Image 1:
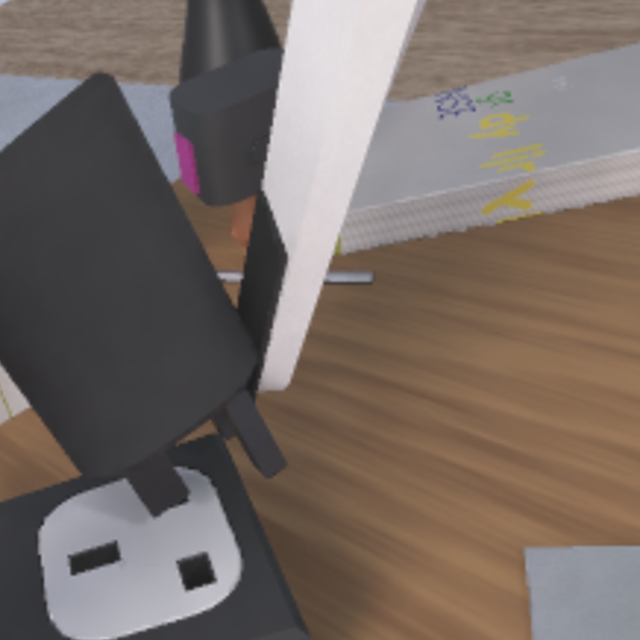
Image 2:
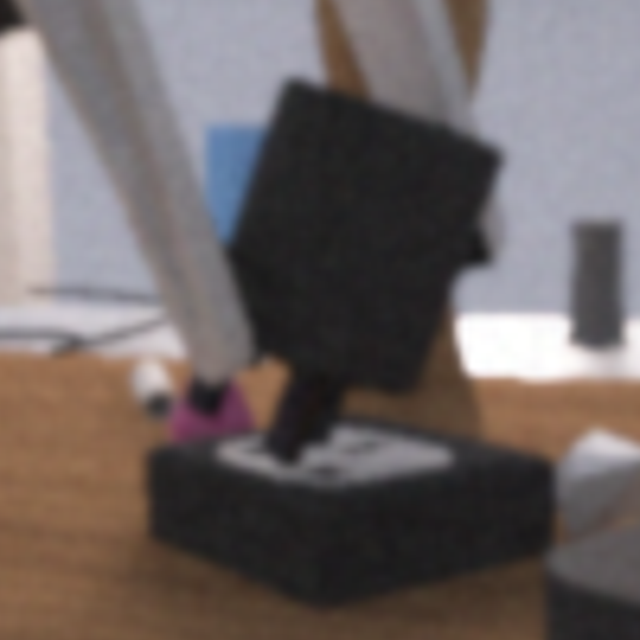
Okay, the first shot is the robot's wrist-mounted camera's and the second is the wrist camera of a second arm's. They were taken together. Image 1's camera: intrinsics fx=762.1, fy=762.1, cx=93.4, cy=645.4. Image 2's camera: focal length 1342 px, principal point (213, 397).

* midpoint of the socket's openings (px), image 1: (133, 546)
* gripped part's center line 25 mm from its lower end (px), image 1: (131, 362)
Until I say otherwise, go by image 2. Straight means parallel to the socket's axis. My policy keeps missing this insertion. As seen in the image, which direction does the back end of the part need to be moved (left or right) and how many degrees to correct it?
Left, 21 degrees
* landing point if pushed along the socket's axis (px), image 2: (277, 470)
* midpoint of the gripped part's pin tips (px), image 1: (205, 479)
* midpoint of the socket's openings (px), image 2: (331, 453)
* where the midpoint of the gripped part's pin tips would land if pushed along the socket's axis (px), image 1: (210, 502)
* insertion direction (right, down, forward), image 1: [0.28, 0.61, 0.74]
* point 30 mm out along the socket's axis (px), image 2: (328, 292)
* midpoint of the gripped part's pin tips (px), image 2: (276, 440)
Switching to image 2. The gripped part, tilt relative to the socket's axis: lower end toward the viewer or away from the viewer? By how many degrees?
1 degree away
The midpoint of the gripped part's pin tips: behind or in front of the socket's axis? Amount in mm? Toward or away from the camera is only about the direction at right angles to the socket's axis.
13 mm in front
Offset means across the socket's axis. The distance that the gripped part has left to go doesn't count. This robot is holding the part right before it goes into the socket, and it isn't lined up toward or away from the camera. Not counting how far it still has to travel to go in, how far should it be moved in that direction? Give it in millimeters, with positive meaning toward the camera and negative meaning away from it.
-13 mm
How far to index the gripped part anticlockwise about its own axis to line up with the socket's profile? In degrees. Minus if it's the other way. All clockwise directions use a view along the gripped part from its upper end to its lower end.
-8
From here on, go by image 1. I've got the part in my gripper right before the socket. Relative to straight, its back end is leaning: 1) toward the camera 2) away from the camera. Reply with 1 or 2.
2
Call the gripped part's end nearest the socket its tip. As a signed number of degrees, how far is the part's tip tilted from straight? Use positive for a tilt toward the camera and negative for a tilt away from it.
+13°
